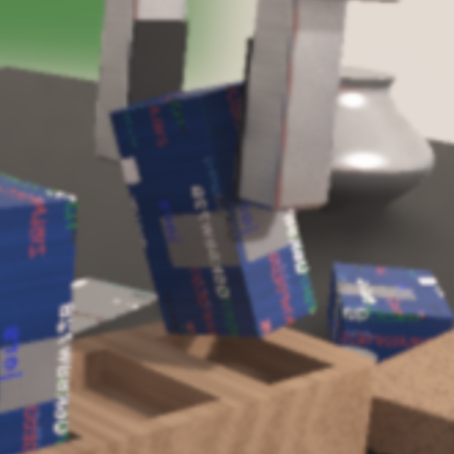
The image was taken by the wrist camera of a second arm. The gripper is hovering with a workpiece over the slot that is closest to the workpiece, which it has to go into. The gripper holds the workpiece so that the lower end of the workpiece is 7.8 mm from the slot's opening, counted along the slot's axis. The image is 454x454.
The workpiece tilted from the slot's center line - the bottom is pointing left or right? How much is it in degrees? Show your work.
Bottom at (240, 323)
50 mm back along its center line: (192, 137)
If it were straight, that would be at (257, 133)
The difference has a component of 64.5 px left
At about 3.95 px/mm, that's 64.5 / 3.95 = 16.3 mm
Its tail end leans asin(16.3 / 50) = 19° that way, so its bottom points right
Final answer: Right, 19°

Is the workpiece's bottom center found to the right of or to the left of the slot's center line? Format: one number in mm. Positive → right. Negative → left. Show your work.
Bottom at (240, 323), slot at (243, 352)
Gap along the axis ≈ 7.8 mm
Pushed straight in, it lands at (237, 351)
Its miss has a component of 6.0 px left
Scale that way ≈ 3.81 px/mm
Offset = 6.0 / 3.81 = 1.6 mm
Final answer: -1.6

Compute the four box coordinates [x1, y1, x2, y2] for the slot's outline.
[152, 323, 336, 385]

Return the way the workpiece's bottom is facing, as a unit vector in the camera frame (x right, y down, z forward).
[0.23, 0.96, 0.16]

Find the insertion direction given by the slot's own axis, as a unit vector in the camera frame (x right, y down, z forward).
[-0.10, 0.98, 0.19]

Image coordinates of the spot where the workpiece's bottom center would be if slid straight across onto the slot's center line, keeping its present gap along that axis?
(246, 324)
